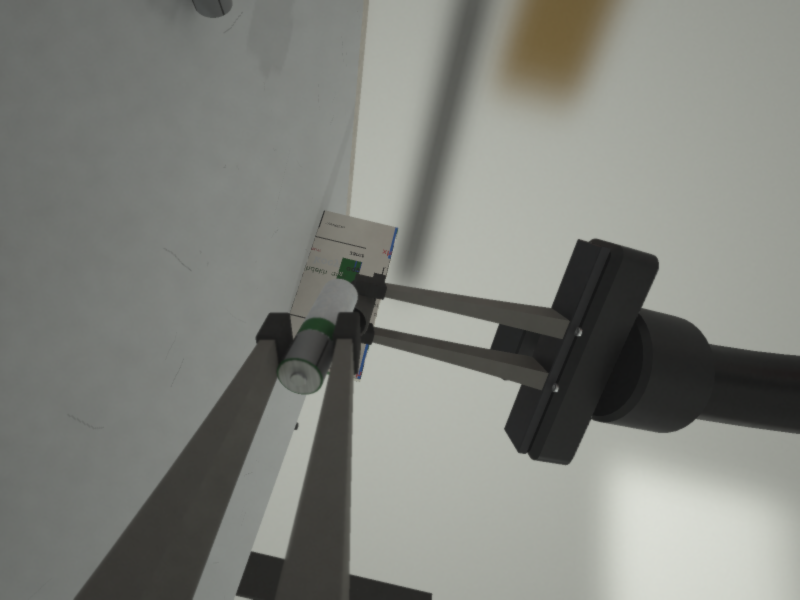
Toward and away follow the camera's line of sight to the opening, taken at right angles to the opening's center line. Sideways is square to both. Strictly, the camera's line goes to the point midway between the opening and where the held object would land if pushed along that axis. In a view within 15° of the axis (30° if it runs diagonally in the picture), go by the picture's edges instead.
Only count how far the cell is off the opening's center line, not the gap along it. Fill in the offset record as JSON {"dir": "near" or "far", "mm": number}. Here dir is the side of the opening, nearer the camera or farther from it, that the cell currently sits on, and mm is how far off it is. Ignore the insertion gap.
{"dir": "near", "mm": 19.5}
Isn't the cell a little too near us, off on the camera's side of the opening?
Yes
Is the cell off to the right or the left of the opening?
It's off to the left.
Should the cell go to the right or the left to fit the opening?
It should go to the right.
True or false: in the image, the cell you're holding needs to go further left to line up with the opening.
False
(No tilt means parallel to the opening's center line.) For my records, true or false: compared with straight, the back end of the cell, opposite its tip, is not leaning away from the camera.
False
